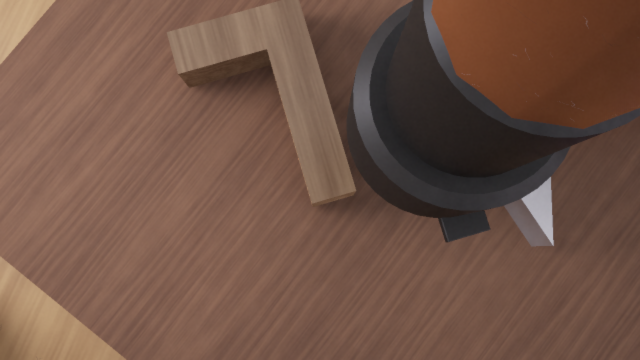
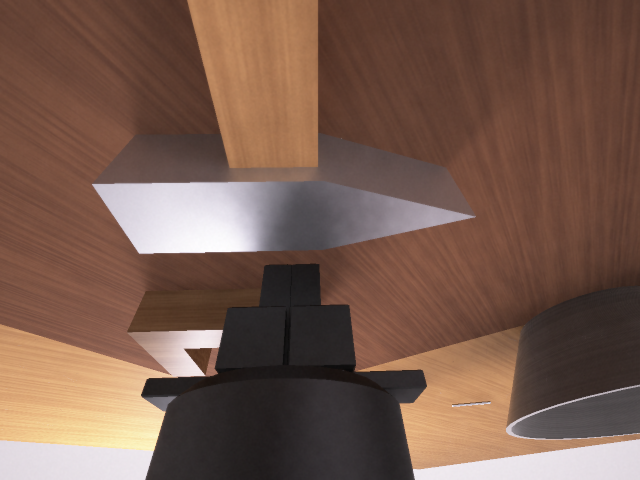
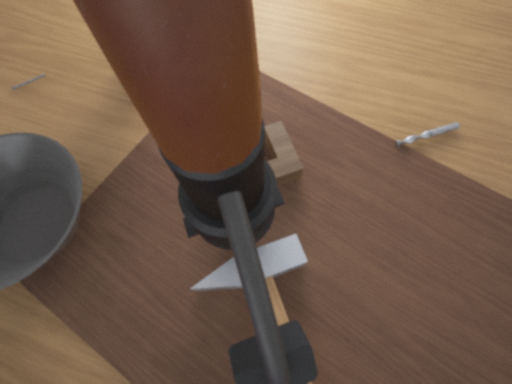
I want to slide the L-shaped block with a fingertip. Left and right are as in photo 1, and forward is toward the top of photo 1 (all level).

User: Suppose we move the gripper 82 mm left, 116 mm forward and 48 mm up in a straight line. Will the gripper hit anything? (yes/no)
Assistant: no
